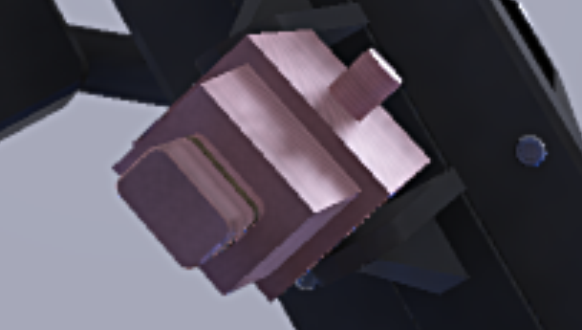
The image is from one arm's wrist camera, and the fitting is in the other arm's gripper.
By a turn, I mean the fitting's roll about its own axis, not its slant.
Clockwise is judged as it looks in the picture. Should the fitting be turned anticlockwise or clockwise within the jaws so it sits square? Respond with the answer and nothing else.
clockwise
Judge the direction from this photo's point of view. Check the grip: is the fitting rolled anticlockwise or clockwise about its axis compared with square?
anticlockwise
